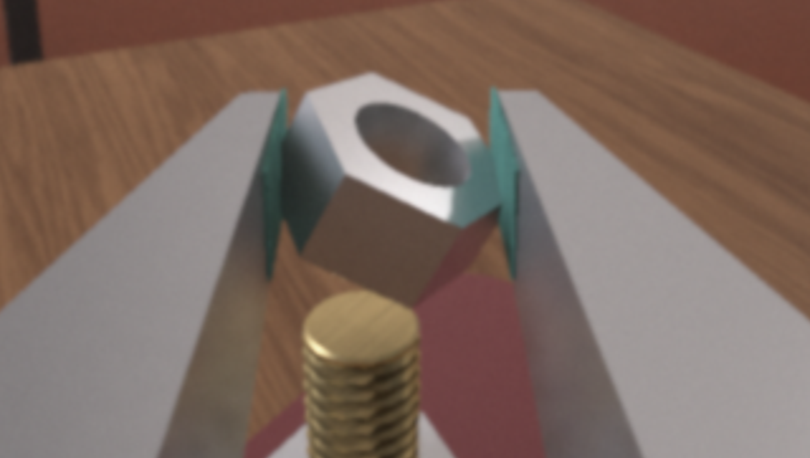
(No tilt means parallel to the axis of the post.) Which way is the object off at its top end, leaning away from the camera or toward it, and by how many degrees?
Toward the camera, 8°
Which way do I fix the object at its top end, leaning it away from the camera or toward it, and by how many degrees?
Away from the camera, 8°
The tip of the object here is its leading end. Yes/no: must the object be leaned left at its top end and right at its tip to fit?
yes
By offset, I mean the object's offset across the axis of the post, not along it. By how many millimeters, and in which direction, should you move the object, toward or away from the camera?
1.6 mm toward the camera
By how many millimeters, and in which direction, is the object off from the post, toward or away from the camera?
1.6 mm away from the camera
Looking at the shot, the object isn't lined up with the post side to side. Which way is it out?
Right
